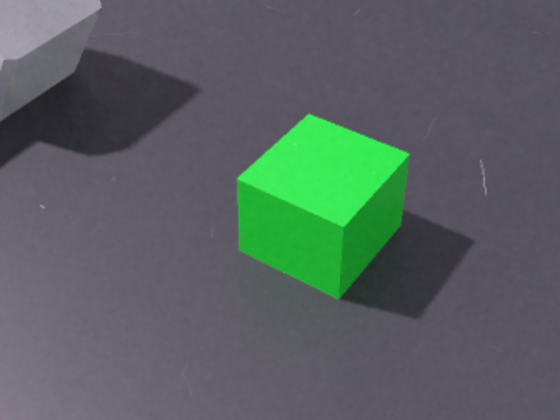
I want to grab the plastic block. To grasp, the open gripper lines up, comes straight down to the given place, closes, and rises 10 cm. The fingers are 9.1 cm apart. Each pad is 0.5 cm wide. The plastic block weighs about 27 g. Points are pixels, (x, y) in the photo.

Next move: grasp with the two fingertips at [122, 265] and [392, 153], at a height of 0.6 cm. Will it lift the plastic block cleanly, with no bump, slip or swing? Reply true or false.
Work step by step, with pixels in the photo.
Way in: clear.
The fingers overlap it by 2.0 cm from their tips.
They meet a corner or a slope.
That's too steep for friction to hold.
Answer: false
